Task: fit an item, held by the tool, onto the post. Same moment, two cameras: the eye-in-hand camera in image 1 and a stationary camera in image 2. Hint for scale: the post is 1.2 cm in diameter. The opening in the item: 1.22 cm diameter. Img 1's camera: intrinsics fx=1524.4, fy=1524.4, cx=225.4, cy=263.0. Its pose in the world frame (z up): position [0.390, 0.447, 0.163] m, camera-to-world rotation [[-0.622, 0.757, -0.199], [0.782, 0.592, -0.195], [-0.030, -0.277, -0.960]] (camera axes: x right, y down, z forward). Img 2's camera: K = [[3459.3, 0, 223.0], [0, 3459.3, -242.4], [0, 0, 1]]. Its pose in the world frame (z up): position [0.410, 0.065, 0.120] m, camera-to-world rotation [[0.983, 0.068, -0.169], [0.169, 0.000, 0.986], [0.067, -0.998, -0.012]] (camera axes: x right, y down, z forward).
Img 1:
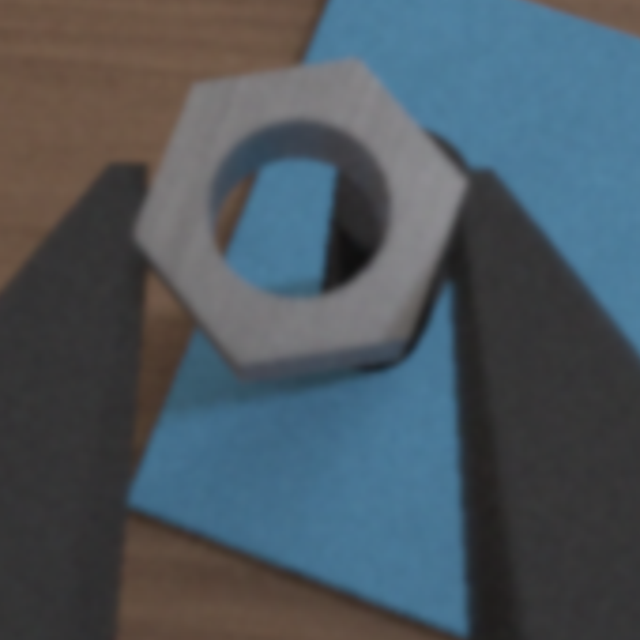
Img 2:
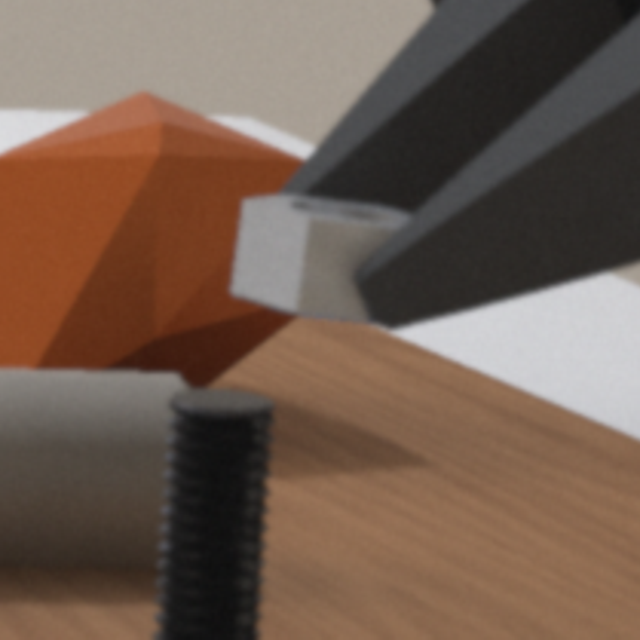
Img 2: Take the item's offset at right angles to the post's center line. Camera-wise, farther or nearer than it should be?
Nearer
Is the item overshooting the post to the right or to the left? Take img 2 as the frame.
right
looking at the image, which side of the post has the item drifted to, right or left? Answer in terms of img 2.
right
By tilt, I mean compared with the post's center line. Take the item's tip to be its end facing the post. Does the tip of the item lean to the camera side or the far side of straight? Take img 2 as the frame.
It leans to the camera side, by 2°.
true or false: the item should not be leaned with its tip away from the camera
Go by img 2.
false
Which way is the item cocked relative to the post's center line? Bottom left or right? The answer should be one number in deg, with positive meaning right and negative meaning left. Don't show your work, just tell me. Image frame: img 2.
-4
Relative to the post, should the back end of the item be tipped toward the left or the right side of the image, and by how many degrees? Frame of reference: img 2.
Toward the left side, 4 degrees
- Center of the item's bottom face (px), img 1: (297, 241)
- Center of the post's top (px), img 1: (405, 190)
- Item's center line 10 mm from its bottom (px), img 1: (299, 208)
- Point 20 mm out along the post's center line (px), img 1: (429, 95)
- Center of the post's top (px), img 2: (222, 398)
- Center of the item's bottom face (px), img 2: (333, 307)
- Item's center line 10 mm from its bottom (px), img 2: (346, 214)
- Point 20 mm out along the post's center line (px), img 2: (235, 213)
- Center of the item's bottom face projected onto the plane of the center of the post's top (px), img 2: (325, 413)
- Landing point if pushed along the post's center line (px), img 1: (295, 282)
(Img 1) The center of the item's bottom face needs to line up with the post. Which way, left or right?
Right
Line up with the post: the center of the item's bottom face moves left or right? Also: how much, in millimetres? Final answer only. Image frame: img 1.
Right, 7 mm
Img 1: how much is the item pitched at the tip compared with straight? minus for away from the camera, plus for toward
-4°
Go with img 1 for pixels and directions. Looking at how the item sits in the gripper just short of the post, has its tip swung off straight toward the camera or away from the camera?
Its tip has swung 4° away from the camera.
